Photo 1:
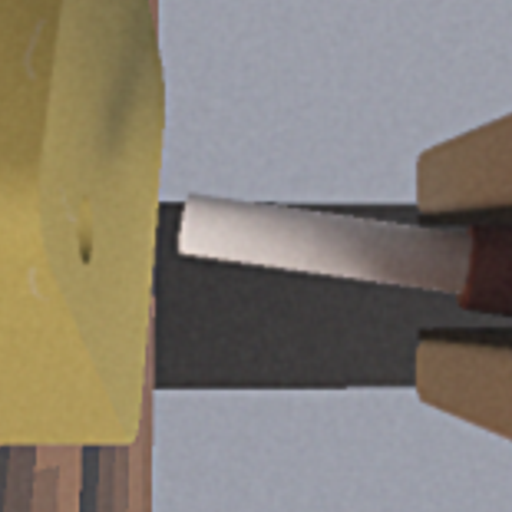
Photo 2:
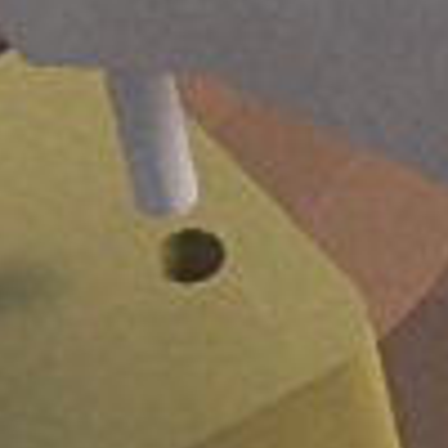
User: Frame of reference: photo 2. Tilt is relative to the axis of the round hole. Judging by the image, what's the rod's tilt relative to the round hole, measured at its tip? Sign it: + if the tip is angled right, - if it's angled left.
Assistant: -3.3°
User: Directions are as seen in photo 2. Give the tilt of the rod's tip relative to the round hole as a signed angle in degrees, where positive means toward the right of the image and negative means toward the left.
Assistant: -3.3°
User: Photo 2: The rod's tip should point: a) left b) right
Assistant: b
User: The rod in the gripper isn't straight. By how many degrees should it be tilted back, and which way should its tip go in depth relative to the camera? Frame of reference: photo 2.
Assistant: 8.3°, tip away from the camera
